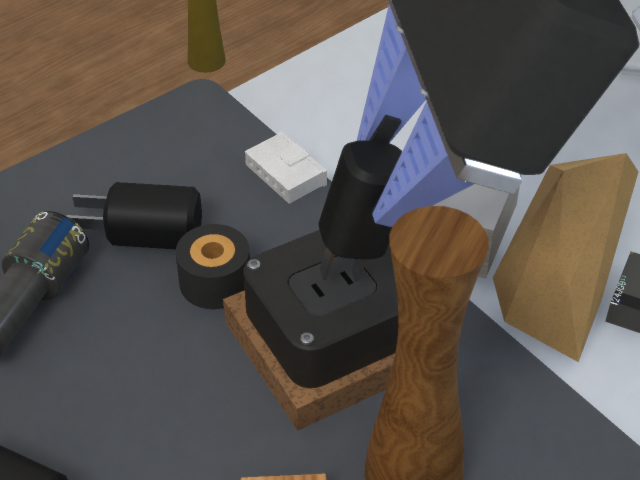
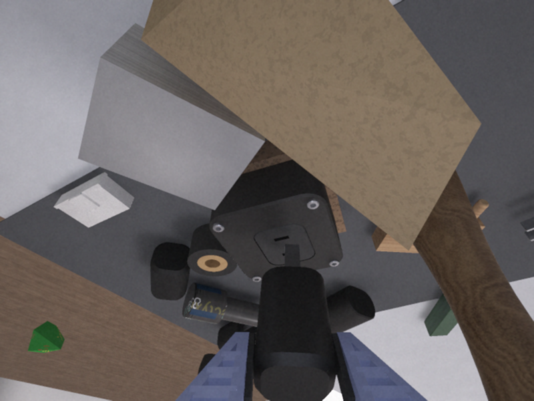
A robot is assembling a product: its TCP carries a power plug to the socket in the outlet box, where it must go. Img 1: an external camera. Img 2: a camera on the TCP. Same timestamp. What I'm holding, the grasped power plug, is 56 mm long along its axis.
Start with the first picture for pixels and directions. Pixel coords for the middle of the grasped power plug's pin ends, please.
(338, 275)
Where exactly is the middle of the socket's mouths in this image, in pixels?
(332, 284)
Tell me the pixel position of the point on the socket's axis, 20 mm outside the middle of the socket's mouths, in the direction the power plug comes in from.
(332, 248)
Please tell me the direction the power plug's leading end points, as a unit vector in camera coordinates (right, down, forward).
[-0.25, 0.75, 0.62]
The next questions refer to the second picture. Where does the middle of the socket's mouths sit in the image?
(285, 246)
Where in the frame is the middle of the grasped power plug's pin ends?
(291, 256)
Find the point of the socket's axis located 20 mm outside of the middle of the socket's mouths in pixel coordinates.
(288, 285)
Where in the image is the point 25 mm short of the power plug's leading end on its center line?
(292, 300)
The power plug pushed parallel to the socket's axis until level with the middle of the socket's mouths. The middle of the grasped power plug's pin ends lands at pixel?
(290, 243)
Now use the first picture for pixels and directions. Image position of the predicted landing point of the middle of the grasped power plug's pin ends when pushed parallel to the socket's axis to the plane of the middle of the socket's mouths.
(338, 287)
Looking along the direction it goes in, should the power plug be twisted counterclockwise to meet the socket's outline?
Yes.
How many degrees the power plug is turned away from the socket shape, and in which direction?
19.1° clockwise
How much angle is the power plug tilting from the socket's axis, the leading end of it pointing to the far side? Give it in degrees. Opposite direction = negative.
-7.2
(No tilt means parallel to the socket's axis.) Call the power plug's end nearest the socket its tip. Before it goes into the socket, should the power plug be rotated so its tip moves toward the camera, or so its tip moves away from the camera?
It should be rotated so its tip moves away from the camera.
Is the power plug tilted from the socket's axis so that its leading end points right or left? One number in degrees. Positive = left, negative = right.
13.9
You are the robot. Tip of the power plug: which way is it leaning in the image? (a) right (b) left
b
